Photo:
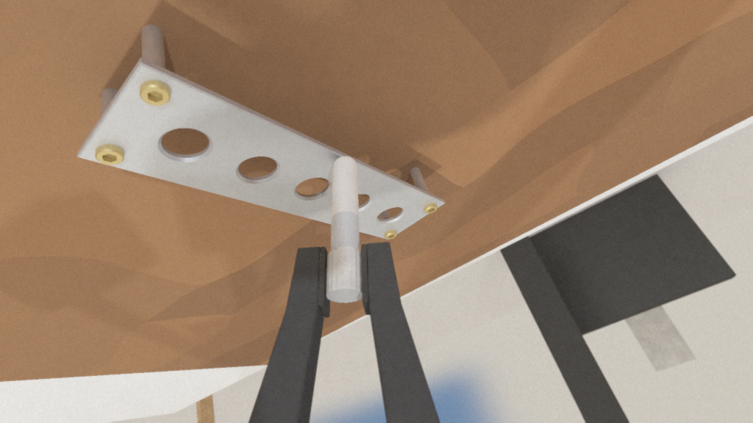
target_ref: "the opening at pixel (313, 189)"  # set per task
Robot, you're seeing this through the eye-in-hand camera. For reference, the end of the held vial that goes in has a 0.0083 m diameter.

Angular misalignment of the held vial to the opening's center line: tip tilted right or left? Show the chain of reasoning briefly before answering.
Tip at (345, 159)
30 mm back along its center line: (345, 235)
If it were straight, that would be at (370, 234)
The difference has a component of 24.3 px left
At about 3.32 px/mm, that's 24.3 / 3.32 = 7.3 mm
Its rear end leans asin(7.3 / 30) = 14° that way, so its tip points right
So: right
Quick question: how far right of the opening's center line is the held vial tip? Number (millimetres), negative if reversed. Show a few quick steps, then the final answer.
Tip at (345, 159), opening at (313, 189)
Gap along the axis ≈ 0.4 mm
Pushed straight in, it lands at (345, 158)
Its miss has a component of 39.3 px right
Scale that way ≈ 2.84 px/mm
Offset = 39.3 / 2.84 = 13.8 mm
So: 13.8
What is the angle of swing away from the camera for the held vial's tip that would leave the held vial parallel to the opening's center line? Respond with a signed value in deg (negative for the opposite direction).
-5
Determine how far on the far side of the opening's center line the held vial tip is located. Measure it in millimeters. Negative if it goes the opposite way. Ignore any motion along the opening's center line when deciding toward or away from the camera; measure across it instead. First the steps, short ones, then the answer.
Tip at (345, 159), opening at (313, 189)
Gap along the axis ≈ 0.4 mm
Pushed straight in, it lands at (345, 158)
Its miss has a component of 21.2 px towards the camera
Scale that way ≈ 1.65 px/mm
Offset = 21.2 / 1.65 = 12.8 mm
So: -12.8
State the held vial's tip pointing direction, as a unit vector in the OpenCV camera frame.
[-0.04, -0.83, 0.55]
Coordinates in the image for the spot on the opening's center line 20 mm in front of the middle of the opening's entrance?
(325, 236)
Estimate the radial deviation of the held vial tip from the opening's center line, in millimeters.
18.9 mm
